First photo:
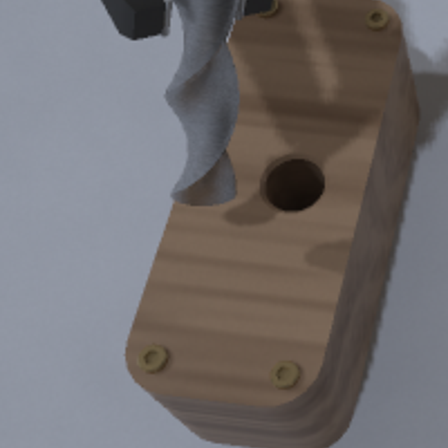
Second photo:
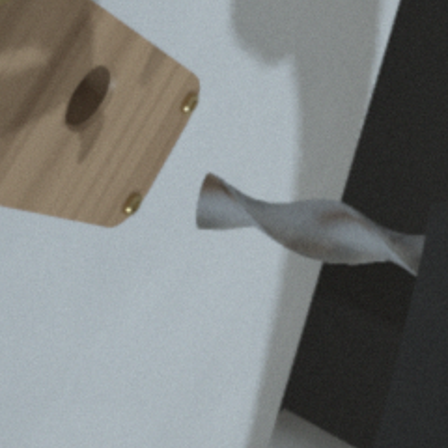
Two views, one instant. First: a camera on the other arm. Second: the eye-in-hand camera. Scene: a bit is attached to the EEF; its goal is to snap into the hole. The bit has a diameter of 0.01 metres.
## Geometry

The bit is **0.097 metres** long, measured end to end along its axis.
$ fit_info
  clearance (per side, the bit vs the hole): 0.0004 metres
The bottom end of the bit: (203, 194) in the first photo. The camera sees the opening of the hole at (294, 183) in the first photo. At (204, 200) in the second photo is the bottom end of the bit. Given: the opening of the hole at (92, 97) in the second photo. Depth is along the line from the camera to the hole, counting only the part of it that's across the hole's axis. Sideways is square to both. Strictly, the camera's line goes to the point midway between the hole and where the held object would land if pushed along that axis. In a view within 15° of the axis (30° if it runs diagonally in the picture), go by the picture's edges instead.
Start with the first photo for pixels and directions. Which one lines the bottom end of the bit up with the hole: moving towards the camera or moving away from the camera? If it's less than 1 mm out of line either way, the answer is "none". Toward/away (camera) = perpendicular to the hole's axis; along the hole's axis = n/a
Away
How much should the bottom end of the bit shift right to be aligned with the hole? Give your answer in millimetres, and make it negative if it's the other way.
+13.8
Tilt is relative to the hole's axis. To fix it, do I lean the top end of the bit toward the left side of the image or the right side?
Left side
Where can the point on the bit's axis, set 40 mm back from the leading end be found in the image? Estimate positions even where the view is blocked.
(201, 26)
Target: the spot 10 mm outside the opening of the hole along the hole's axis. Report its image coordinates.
(282, 156)
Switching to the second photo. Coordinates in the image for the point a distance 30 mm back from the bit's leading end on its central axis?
(364, 239)
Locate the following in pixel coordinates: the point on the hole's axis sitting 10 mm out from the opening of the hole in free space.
(142, 123)
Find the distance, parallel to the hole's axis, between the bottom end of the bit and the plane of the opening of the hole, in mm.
20.9 mm
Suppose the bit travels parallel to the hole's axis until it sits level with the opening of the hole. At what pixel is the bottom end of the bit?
(105, 148)
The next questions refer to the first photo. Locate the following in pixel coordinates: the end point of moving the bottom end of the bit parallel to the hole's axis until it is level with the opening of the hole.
(237, 247)
